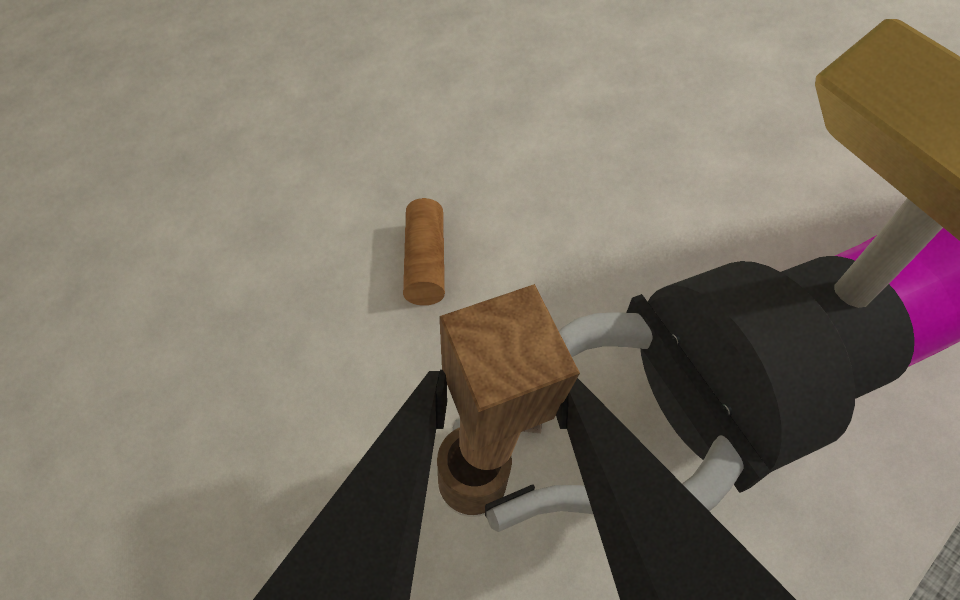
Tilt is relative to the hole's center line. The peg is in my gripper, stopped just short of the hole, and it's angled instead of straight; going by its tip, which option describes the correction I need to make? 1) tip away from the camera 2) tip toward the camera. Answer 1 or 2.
2
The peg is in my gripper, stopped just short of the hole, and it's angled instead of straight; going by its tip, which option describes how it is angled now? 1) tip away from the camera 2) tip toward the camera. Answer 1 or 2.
1
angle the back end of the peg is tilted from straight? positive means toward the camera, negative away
+9°
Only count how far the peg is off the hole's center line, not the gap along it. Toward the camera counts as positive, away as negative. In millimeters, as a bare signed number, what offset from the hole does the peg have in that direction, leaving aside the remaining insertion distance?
-3.7
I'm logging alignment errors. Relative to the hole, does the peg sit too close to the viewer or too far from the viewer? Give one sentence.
It sits too far from the viewer.
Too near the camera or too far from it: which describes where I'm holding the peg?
Too far from it.
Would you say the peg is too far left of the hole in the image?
No
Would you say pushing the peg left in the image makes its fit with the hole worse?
No
